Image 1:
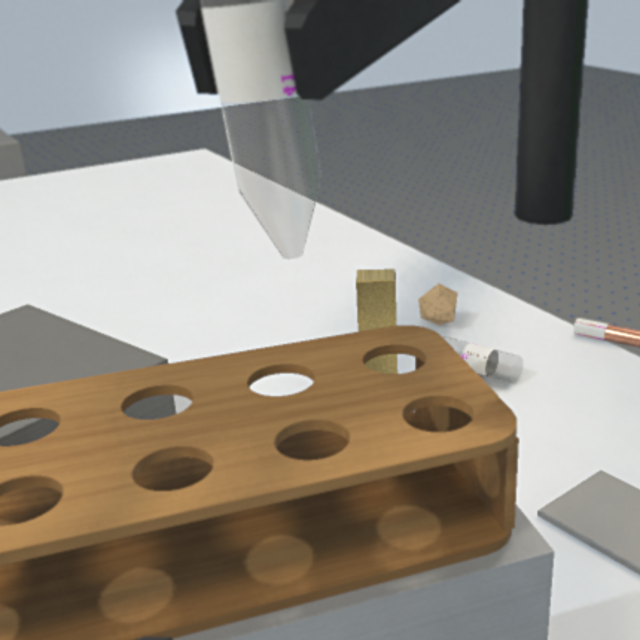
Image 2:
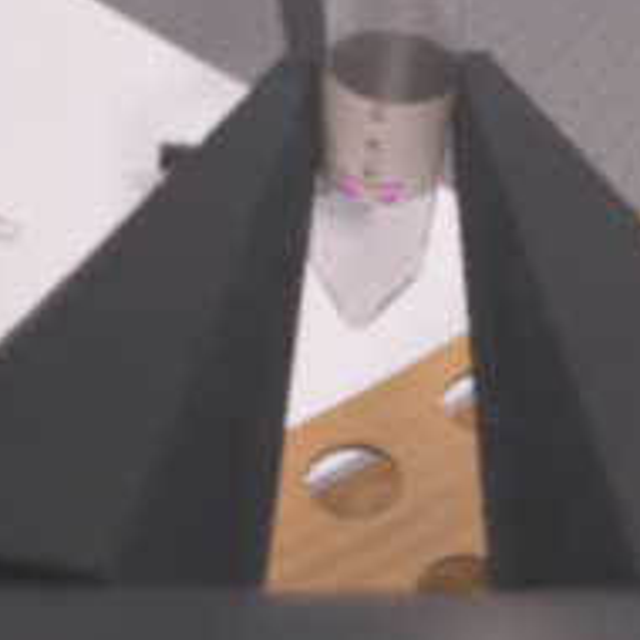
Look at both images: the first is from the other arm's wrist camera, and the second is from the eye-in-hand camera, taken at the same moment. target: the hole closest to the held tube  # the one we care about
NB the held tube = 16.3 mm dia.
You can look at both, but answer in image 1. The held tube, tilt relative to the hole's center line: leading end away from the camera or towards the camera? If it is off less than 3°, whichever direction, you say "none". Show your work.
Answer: Leading end at [292, 255]
30 mm back along its center line: [265, 104]
If it were straight, that would be at [281, 104]
The difference has a component of 1.2 px away from the camera
At about 1.03 px/mm, that's 1.2 / 1.03 = 1.2 mm
Its upper end leans asin(1.2 / 30) = 2° that way, so its leading end points towards the camera
Answer: none

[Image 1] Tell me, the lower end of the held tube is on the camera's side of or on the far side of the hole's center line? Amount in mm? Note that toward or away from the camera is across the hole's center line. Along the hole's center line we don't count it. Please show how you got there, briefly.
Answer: Image 1: leading end at [292, 255], hole at [312, 439]
Image 2: leading end at [356, 320], hole at [353, 480]
Let g be the gap along the axis, d the offset away from image 1's camera, and s the offset to the right in image 1
s ≈ -1.2 mm
In image 1 it looks 37.1 mm out along the axis: 0.85 g + 0.53 d = 37.1
In image 2 it looks 24.9 mm out along the axis: 0.53 g - 0.78 d - 0.32 s = 24.9
Solving: g = 44.4 mm, d = -1.2 mm
Answer: 1.2 mm to the camera's side

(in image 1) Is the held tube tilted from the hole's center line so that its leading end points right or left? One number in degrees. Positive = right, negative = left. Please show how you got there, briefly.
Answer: Leading end at [292, 255]
30 mm back along its center line: [265, 104]
If it were straight, that would be at [281, 104]
The difference has a component of 15.1 px left
At about 5.41 px/mm, that's 15.1 / 5.41 = 2.8 mm
Its upper end leans asin(2.8 / 30) = 5° that way, so its leading end points right
Answer: 5
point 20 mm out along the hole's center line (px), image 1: [306, 360]
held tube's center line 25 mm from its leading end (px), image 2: [374, 201]
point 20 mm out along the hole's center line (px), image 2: [353, 419]
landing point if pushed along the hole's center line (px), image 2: [357, 473]
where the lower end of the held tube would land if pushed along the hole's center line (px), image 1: [307, 442]
